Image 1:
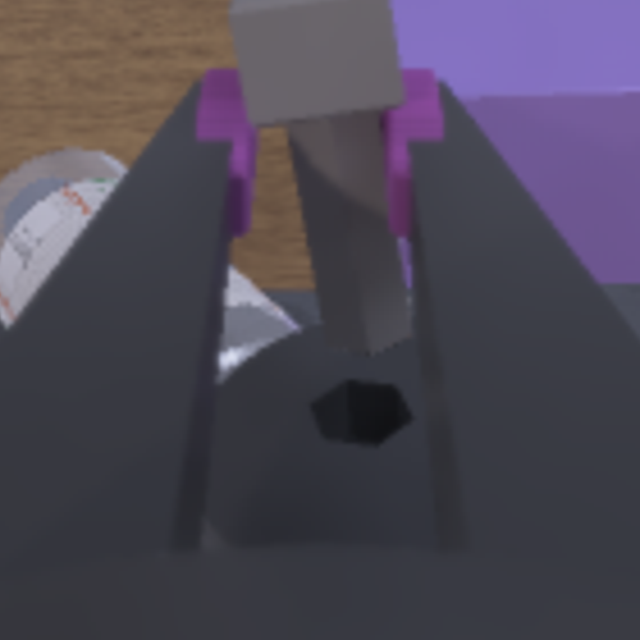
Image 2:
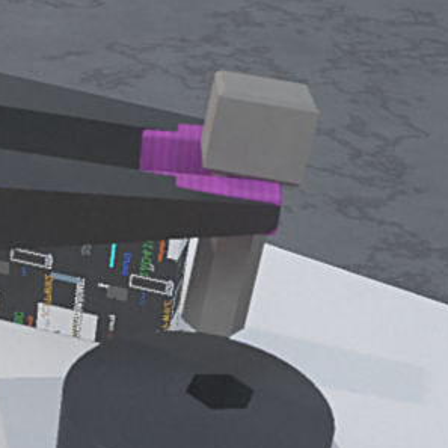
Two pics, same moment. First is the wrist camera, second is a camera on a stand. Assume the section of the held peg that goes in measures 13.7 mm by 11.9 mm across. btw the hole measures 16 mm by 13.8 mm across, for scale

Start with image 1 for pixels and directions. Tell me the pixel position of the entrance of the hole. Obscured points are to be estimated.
(361, 411)
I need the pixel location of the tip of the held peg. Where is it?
(369, 331)
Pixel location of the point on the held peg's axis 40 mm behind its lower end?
(323, 63)
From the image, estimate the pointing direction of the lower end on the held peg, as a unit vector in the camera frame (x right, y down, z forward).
[0.16, 0.93, 0.32]
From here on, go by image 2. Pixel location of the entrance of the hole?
(220, 391)
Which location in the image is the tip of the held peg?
(211, 325)
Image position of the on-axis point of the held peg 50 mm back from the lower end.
(263, 98)
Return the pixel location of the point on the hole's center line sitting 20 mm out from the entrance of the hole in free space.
(234, 313)
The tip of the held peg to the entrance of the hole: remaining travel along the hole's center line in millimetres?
17.2 mm
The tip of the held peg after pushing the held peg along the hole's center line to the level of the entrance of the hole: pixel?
(200, 392)
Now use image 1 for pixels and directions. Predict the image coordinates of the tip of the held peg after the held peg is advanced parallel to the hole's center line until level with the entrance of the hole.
(374, 431)
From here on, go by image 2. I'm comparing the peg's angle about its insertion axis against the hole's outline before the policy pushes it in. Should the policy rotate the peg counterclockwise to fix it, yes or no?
Yes.
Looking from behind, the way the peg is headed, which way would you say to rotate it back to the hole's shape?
Counterclockwise.
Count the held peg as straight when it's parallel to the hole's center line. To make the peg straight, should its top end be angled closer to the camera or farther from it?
It should be angled closer to the camera.
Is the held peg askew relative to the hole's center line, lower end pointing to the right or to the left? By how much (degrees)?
left, 3°
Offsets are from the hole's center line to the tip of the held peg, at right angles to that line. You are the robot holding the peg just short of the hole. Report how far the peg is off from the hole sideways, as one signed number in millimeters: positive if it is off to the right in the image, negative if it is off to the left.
-4.2 mm
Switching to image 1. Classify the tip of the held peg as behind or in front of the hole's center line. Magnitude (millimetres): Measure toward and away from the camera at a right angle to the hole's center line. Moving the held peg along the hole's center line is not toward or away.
in front, 4.4 mm
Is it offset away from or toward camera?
Toward
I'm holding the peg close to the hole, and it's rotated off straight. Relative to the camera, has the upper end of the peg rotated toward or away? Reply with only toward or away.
away
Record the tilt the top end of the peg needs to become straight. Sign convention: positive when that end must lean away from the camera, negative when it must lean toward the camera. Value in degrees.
-3°
